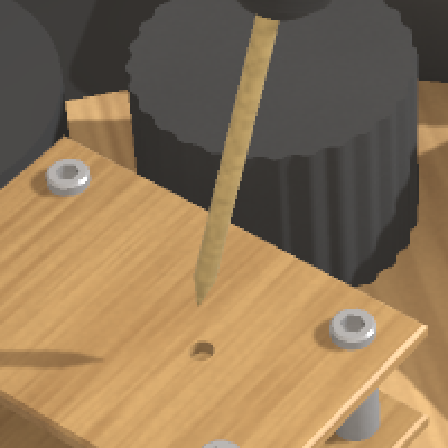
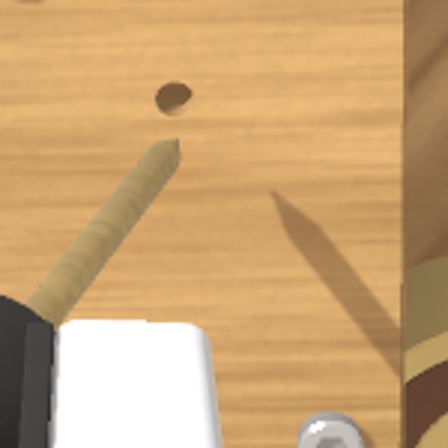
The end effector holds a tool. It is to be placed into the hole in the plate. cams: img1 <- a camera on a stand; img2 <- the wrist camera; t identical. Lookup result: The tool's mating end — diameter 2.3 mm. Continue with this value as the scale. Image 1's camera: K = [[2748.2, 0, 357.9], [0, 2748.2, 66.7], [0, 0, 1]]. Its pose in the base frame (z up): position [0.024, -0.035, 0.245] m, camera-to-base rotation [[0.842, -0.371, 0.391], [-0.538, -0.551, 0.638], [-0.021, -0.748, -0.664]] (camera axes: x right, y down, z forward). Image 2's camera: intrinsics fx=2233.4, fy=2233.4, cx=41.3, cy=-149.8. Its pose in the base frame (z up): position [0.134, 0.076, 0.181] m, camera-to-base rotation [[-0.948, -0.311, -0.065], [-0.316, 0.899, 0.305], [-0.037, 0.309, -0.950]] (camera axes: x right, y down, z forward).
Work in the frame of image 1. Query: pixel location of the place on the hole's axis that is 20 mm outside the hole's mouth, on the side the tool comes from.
(189,211)

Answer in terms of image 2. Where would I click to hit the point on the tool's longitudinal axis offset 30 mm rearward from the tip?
(33,325)

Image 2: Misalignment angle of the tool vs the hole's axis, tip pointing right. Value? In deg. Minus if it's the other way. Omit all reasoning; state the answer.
16

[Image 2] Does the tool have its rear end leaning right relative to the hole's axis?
No

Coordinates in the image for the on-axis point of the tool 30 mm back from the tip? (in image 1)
(258,54)

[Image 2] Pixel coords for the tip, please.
(177,140)

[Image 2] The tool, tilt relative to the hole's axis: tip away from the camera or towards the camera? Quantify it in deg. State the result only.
Away, 6 deg

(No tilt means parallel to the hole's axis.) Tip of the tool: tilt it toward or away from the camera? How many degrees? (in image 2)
Toward, 6°

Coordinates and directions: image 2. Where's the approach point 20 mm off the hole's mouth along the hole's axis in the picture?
(181,234)

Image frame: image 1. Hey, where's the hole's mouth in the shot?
(201,351)

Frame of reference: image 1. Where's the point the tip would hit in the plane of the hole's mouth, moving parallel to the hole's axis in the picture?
(202,352)

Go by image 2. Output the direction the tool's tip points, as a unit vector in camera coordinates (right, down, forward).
[0.32, -0.22, 0.92]

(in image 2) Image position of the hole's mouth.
(174,99)

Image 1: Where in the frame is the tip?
(198,304)

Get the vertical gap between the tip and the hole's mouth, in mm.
7 mm

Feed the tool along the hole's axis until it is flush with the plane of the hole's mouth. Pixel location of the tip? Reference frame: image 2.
(174,96)
